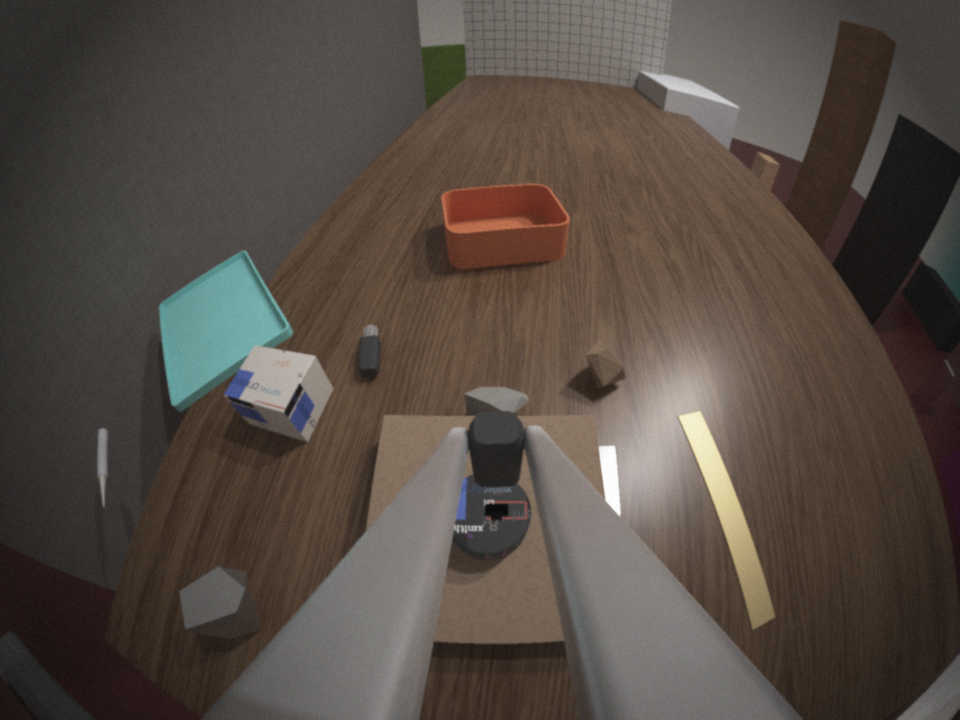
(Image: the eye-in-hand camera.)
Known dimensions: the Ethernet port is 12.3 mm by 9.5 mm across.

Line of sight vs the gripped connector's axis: 20°
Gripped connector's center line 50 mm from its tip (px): (496, 428)
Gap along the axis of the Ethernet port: 41.2 mm
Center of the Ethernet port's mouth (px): (496, 509)
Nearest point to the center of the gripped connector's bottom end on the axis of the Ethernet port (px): (497, 483)

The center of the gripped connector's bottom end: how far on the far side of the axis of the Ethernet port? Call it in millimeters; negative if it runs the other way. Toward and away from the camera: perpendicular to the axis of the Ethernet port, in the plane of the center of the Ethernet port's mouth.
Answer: -0.1
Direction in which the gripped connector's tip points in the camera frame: [0.05, 0.62, 0.78]

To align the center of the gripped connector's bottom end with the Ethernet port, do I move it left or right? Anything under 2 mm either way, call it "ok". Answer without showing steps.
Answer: ok
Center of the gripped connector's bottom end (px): (497, 483)
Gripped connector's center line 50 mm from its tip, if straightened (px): (498, 427)
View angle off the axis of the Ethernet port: 16°
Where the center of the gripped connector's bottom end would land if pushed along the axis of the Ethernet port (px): (496, 509)
